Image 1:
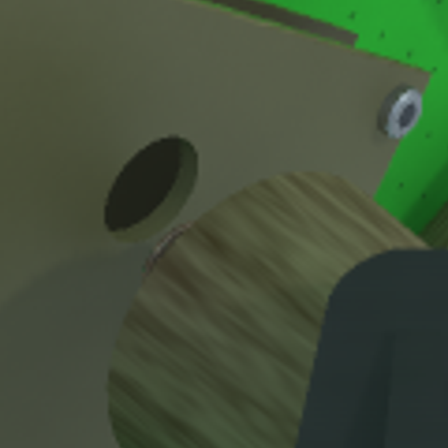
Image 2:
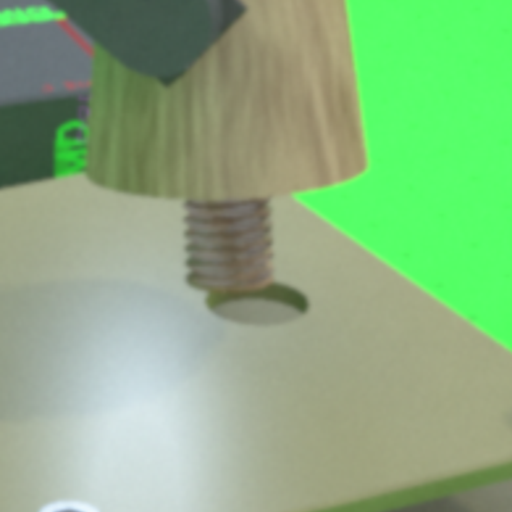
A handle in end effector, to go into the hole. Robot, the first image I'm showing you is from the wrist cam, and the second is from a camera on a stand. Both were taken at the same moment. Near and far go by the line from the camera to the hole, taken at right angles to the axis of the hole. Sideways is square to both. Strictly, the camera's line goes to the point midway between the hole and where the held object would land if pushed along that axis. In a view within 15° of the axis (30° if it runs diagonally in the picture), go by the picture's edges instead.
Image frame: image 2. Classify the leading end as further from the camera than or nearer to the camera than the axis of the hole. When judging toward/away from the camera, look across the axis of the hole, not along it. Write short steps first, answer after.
Image 2: leading end at [229, 282], hole at [257, 302]
Image 1: leading end at [183, 264], hole at [153, 190]
Let g be the gap along the axis, d the offset away from image 2's camera, and s the offset to the right in image 2
s ≈ -3.1 mm
In image 2 it looks 2.1 mm out along the axis: 0.9 g + 0.44 d = 2.1
In image 1 it looks 6.7 mm out along the axis: 0.8 g - 0.59 d + 0.12 s = 6.7
Solving: g = 4.9 mm, d = -5.3 mm
Final answer: Nearer
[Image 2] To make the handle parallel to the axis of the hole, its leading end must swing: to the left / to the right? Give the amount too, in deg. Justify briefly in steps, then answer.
Leading end at [229, 282]
20 mm back along its center line: [223, 102]
If it were straight, that would be at [235, 112]
The difference has a component of 12.4 px to the left
At about 9.37 px/mm, that's 12.4 / 9.37 = 1.3 mm
Its rear end leans asin(1.3 / 20) = 4° that way, so its leading end points to the right
Final answer: Left, 4 degrees
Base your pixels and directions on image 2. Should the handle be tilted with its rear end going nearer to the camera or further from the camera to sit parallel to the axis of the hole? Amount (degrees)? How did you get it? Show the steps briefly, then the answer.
If it were straight, the handle would be seen about 64° from end-on
It's seen about 75° from end-on
Its rear end leans 75 - 64 = 11° further from the camera, so its leading end points nearer to the camera
Final answer: Nearer, 11 degrees
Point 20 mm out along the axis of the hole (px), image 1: [302, 295]
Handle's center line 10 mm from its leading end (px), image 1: [243, 314]
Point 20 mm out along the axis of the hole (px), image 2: [263, 136]
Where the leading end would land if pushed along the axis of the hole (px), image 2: [228, 322]
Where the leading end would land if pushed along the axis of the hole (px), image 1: [150, 240]
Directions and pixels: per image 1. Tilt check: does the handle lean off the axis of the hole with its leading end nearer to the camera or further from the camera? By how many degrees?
Further, 12 degrees
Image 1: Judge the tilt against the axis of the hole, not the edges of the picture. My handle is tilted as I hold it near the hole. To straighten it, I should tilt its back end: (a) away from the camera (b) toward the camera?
a
